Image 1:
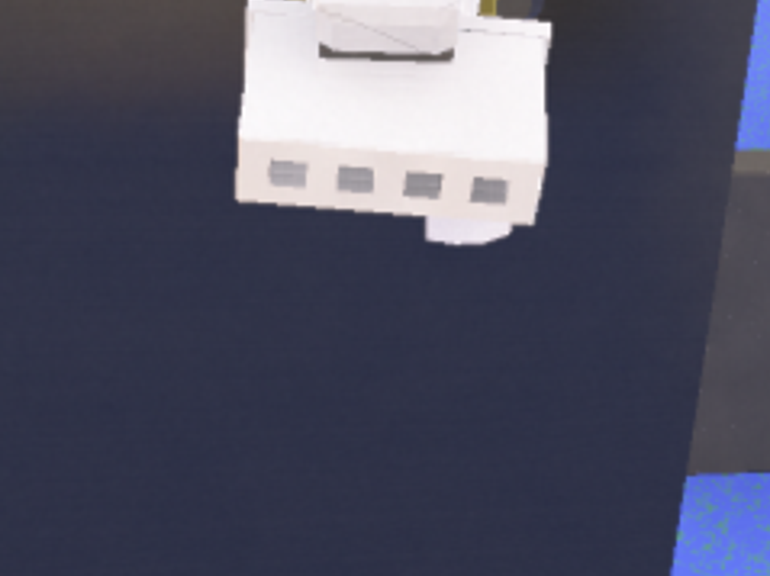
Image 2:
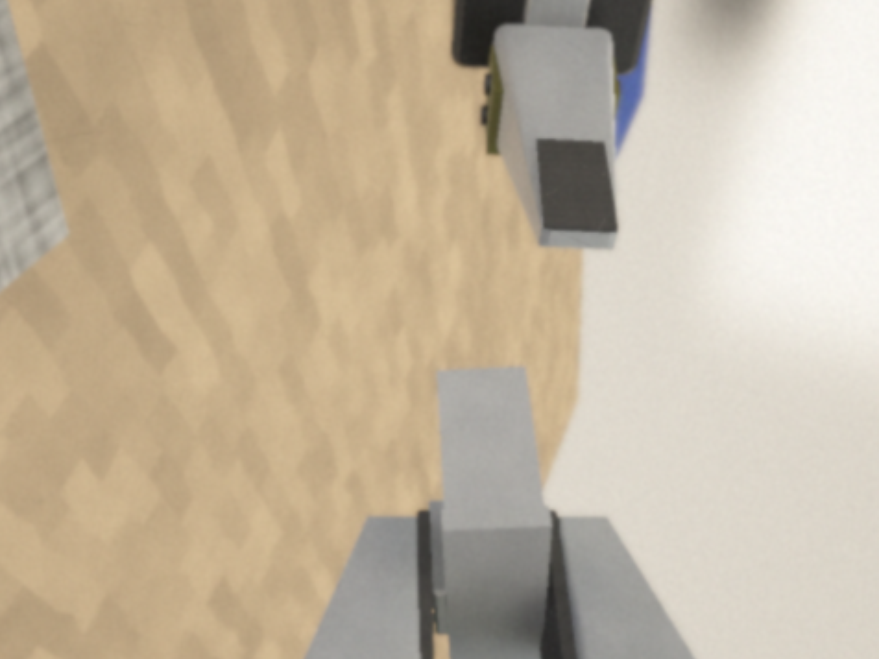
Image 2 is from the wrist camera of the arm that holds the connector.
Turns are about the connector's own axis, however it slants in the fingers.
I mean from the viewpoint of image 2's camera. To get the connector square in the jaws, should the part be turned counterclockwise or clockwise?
clockwise

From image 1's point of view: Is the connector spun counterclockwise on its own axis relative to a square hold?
no

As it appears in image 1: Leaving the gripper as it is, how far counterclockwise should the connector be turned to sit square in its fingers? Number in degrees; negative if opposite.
+4

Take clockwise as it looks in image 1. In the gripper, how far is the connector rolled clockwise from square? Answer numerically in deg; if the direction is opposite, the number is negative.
+4
